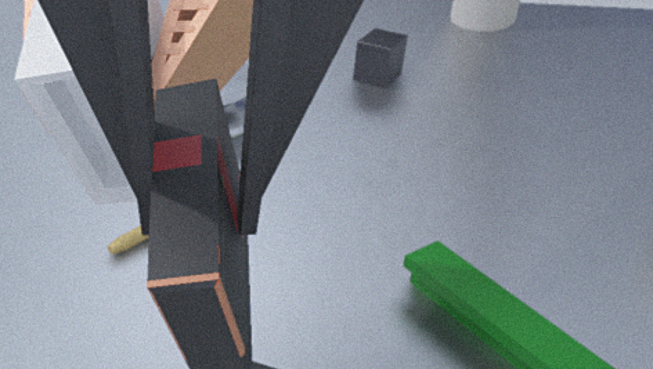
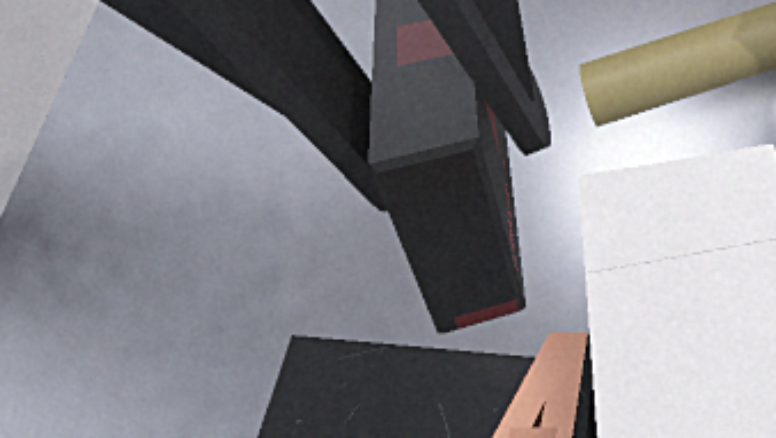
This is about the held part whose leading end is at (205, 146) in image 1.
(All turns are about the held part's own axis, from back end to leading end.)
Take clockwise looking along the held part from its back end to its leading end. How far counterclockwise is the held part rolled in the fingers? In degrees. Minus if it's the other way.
+12.4
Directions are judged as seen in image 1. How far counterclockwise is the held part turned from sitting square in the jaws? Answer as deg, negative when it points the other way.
+12.4
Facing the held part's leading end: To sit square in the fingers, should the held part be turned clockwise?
no
